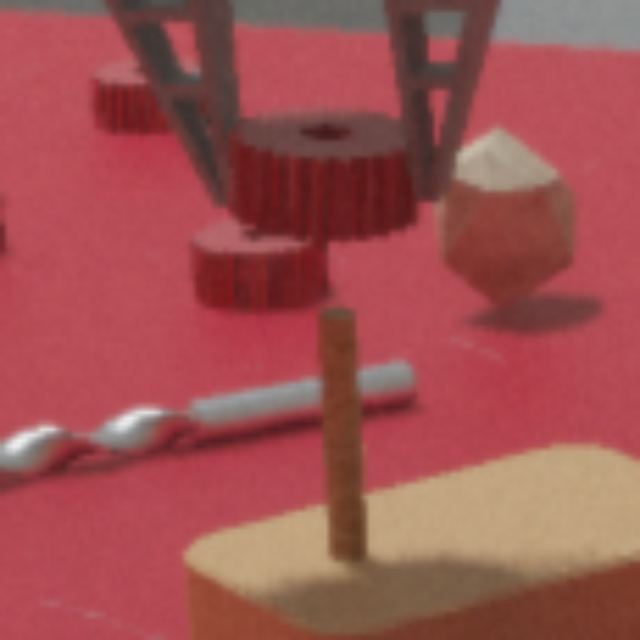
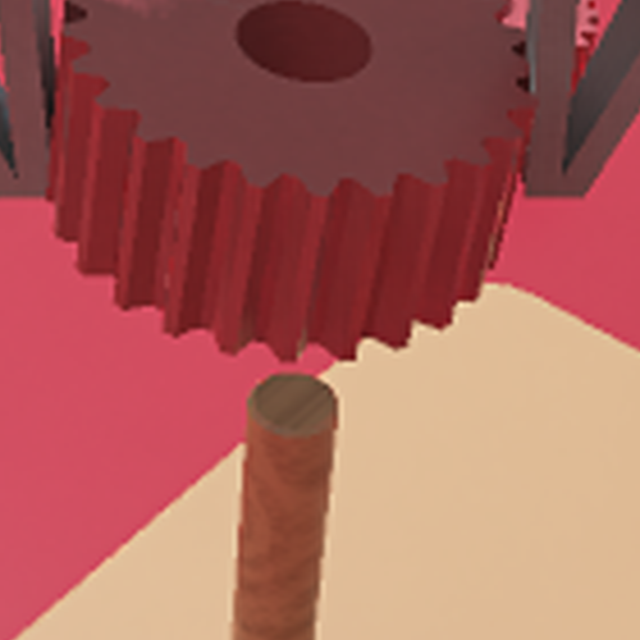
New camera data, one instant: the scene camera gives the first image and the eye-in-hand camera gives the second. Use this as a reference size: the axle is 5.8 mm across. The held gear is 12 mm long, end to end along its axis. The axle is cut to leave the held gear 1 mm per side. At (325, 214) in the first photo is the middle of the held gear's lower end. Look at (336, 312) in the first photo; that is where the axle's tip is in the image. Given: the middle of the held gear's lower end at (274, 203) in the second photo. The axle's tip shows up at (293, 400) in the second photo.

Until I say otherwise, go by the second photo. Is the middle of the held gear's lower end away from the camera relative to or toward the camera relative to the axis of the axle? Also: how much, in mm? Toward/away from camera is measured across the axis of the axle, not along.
Away, 2.7 mm
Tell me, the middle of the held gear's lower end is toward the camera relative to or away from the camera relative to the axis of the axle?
Away
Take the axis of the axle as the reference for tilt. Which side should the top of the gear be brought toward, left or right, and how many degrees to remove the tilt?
Left, 5°
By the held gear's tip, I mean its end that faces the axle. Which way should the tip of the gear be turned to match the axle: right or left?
Right
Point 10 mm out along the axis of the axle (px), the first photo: (332, 244)
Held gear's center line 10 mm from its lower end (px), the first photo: (326, 146)
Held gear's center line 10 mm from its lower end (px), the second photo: (298, 69)
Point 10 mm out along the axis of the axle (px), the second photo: (304, 280)
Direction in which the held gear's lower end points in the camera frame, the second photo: [-0.15, 0.77, 0.63]
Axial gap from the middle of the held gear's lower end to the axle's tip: 13.5 mm
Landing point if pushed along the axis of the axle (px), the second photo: (262, 367)
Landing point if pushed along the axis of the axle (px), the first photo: (329, 305)
